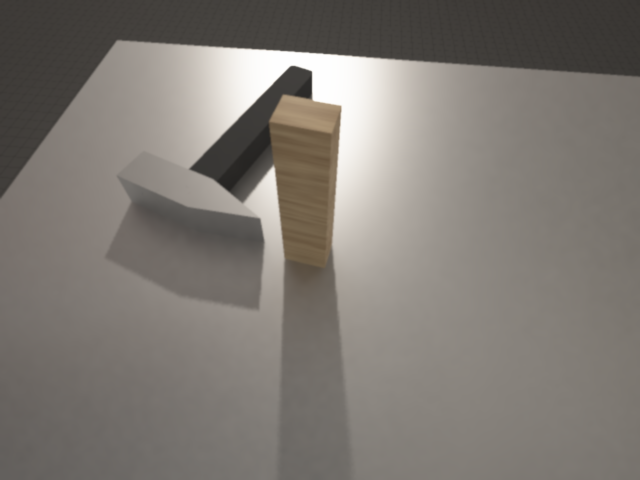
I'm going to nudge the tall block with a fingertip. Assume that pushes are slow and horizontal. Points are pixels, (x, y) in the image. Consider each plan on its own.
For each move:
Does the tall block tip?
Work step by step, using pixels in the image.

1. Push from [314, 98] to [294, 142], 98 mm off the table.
Center of mass: [307, 196]
The push is 98 mm up, and the edge of the base is 10 mm past the center of mass.
Tipping takes table friction over about 0.1, and most tables have more.
Answer: Yes.

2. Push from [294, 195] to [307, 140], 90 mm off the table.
Center of mass: [307, 196]
The push is 90 mm up, and the edge of the base is 10 mm past the center of mass.
Tipping takes table friction over about 0.1, and most tables have more.
Answer: Yes.
